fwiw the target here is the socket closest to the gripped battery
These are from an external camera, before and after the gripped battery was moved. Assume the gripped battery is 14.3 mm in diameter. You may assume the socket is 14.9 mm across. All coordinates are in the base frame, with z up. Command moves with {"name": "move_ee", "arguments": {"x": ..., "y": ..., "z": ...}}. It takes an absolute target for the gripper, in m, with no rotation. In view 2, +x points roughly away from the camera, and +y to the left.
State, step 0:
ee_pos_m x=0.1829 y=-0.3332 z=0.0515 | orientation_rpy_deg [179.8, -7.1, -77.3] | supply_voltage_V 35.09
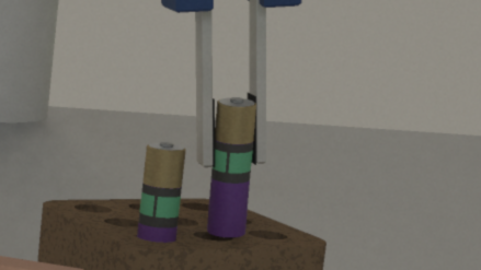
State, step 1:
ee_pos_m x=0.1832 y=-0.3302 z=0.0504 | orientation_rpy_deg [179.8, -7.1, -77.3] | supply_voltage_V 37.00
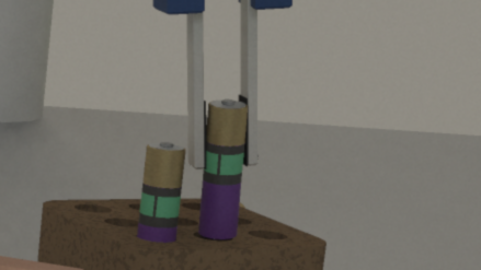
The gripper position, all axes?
x=0.1832 y=-0.3302 z=0.0504
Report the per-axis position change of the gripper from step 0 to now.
x=0.0003 y=0.0030 z=-0.0011
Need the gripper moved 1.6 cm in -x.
{"name": "move_ee", "arguments": {"x": 0.1672, "y": -0.3302, "z": 0.0504}}
